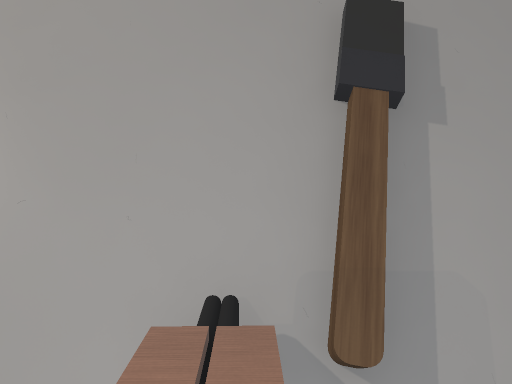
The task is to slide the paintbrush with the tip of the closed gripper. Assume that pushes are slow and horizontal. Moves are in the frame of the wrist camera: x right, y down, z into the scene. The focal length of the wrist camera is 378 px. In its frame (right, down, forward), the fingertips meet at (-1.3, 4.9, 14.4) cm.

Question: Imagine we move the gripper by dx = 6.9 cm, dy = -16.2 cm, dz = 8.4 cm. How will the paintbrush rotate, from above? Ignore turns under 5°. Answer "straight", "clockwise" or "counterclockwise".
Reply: straight

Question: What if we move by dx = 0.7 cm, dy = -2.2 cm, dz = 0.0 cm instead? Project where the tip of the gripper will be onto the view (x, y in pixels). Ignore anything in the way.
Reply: (240, 263)

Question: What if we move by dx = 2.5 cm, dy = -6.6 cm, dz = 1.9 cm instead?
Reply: (282, 153)
